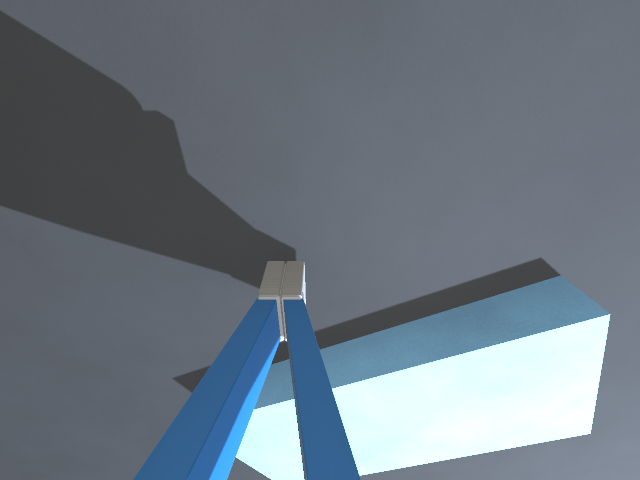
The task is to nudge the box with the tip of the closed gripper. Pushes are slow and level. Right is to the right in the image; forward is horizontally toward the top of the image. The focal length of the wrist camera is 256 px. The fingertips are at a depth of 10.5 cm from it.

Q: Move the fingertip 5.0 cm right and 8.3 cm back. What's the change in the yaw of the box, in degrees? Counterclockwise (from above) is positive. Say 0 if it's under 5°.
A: 0

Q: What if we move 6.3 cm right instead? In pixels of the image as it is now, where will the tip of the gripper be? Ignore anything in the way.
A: [440, 282]
